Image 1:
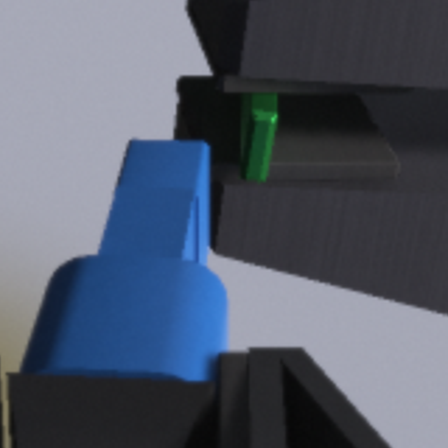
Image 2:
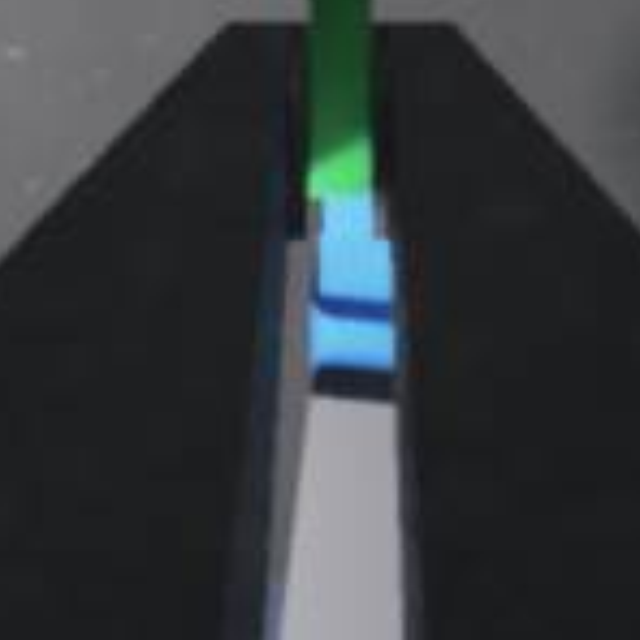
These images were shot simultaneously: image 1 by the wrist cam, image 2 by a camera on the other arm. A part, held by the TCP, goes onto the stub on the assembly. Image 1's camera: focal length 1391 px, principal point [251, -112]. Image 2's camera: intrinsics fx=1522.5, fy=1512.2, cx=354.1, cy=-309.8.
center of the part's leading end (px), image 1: [168, 197]
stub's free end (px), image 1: [258, 149]
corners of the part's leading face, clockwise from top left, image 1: [127, 137], [208, 139], [208, 256], [130, 253]
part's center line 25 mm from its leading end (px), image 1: [125, 401]
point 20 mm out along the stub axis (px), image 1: [256, 294]
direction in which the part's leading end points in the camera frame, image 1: [0.05, -0.32, 0.95]
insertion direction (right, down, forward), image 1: [0.01, -0.32, 0.95]
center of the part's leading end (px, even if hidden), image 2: [373, 167]
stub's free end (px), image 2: [339, 194]
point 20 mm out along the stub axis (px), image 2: [339, 320]
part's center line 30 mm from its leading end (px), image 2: [370, 338]
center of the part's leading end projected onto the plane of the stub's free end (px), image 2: [373, 149]
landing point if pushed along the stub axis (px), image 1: [170, 180]

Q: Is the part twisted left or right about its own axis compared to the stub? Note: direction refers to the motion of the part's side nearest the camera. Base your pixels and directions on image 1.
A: left

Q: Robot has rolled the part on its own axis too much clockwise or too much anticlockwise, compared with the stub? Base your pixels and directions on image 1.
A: anticlockwise

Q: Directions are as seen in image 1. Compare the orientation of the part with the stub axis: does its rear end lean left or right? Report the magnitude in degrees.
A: left, 2°

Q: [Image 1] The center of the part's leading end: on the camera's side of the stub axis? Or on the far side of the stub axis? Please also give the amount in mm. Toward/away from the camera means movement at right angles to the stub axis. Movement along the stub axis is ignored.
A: far side, 3 mm

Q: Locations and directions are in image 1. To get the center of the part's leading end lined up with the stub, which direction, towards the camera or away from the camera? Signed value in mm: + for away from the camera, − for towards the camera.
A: -3

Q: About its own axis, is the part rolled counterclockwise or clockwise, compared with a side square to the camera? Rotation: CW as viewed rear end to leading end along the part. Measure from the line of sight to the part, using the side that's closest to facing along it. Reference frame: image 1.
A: counterclockwise

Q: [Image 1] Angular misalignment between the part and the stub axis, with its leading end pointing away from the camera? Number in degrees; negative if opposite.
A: 0

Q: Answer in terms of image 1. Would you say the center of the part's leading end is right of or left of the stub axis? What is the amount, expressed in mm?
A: left, 7 mm

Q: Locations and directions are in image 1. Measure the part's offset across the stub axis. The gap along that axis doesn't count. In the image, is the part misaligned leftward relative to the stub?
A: Yes

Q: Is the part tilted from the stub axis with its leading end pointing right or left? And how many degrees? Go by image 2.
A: 0°

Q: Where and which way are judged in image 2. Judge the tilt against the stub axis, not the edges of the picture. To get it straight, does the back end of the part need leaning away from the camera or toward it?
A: Toward the camera

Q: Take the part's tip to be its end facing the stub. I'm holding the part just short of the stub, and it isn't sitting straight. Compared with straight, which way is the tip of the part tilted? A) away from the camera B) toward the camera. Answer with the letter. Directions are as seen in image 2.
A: B
